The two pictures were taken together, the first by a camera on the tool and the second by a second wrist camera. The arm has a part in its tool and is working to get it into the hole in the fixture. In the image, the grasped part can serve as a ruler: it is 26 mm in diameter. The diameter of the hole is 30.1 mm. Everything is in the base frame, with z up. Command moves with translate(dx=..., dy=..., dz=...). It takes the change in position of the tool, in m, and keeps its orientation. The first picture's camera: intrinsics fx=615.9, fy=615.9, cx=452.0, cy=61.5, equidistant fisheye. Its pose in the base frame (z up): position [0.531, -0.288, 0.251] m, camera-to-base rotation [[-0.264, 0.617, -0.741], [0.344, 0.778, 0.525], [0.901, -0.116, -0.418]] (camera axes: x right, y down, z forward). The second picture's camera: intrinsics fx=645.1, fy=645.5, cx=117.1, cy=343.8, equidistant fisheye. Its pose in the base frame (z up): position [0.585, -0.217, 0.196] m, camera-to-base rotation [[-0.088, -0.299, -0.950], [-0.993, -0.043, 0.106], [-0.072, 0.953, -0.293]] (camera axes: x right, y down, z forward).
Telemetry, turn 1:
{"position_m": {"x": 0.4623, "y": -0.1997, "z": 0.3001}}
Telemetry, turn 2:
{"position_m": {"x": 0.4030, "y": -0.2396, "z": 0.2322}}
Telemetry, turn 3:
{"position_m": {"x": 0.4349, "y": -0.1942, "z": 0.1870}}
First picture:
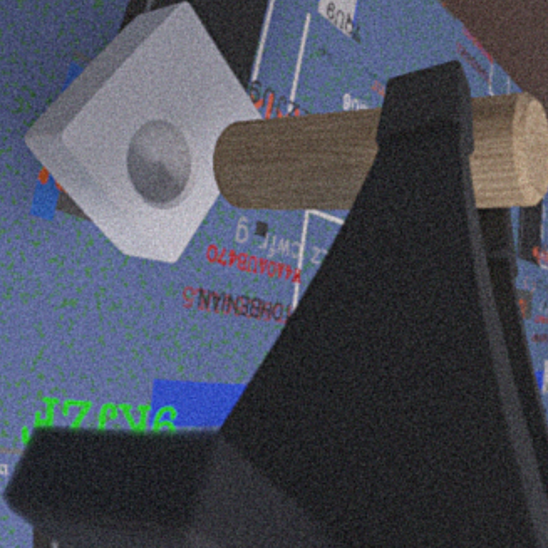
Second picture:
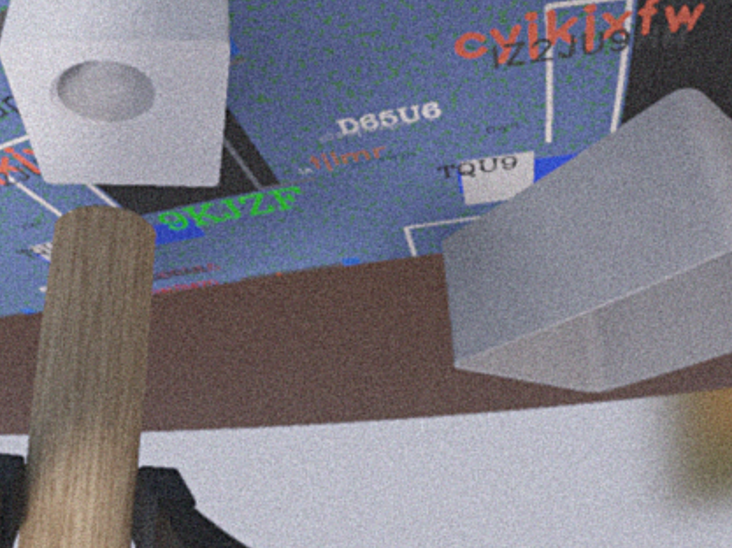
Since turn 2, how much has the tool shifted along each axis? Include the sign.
{"x": 0.0319, "y": 0.0454, "z": -0.0452}
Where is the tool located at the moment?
{"x": 0.4349, "y": -0.1942, "z": 0.1870}
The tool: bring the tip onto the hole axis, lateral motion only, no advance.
translate(dx=-0.0071, dy=0.0048, dz=0.0000)
